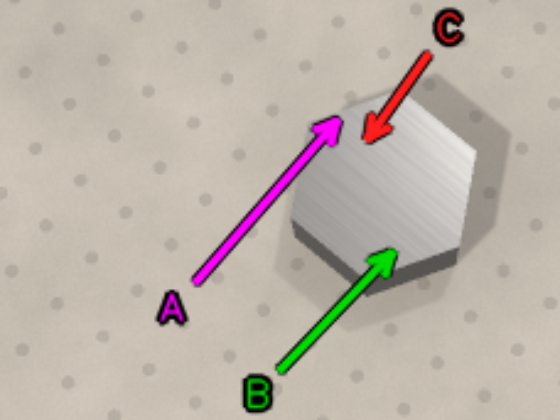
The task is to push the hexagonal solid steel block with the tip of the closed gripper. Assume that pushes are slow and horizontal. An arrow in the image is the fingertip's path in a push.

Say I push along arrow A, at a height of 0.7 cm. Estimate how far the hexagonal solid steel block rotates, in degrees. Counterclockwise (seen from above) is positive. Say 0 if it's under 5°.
-24
